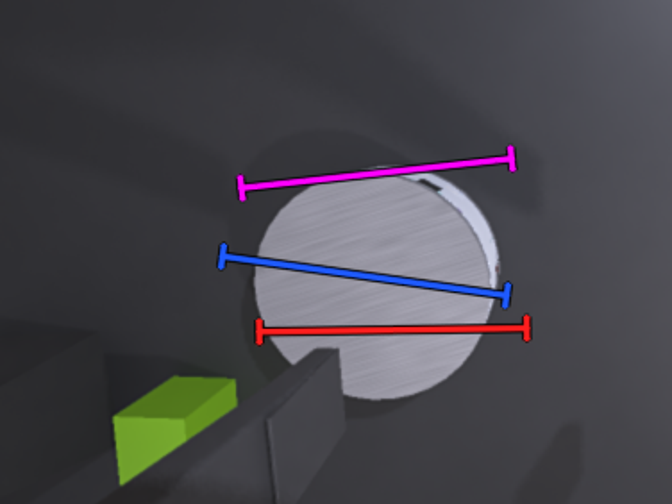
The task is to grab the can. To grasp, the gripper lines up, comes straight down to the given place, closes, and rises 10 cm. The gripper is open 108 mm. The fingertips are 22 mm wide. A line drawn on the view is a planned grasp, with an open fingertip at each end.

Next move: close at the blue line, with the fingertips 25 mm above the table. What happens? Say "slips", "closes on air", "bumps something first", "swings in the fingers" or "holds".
holds
